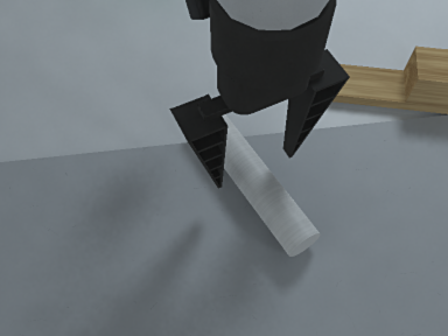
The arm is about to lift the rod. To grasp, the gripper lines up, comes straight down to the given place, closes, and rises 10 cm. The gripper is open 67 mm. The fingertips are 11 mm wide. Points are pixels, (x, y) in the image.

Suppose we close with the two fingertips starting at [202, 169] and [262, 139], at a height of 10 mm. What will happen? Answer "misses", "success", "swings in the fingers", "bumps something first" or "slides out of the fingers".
success
